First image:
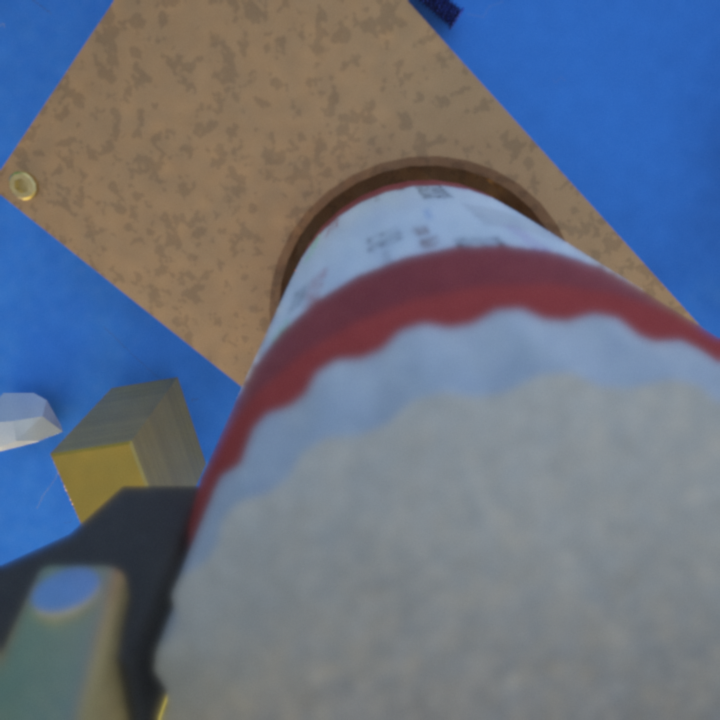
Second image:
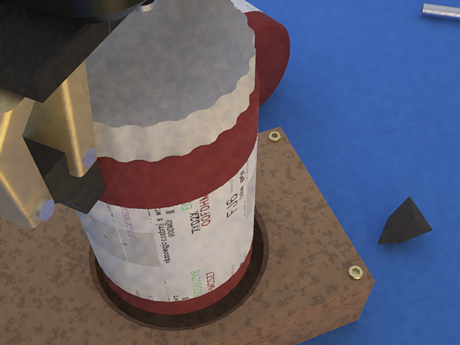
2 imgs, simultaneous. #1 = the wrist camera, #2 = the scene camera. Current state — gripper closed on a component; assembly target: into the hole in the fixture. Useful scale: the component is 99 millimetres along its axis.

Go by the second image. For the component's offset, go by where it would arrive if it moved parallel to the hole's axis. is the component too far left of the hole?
yes
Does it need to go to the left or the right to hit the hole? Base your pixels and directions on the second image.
right
